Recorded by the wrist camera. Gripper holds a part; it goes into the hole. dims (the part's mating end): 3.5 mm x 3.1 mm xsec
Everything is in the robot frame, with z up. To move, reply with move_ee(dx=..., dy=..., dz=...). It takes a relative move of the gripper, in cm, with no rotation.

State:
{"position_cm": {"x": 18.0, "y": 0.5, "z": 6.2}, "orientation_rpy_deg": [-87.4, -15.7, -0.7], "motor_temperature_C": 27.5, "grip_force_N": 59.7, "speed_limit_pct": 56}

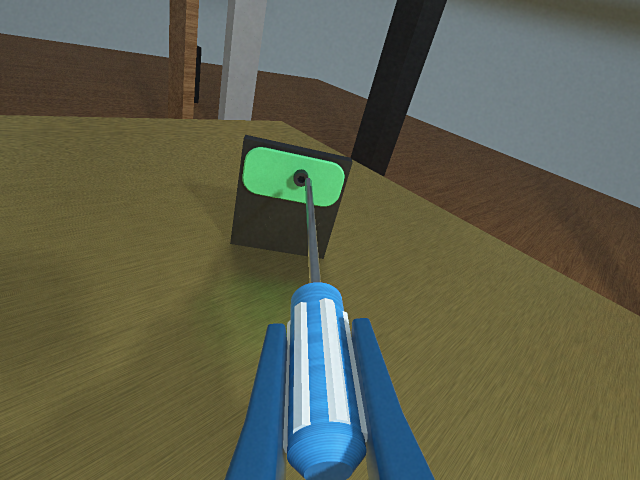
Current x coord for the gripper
18.0
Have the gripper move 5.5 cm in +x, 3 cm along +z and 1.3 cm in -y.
move_ee(dx=5.5, dy=-1.3, dz=3.0)
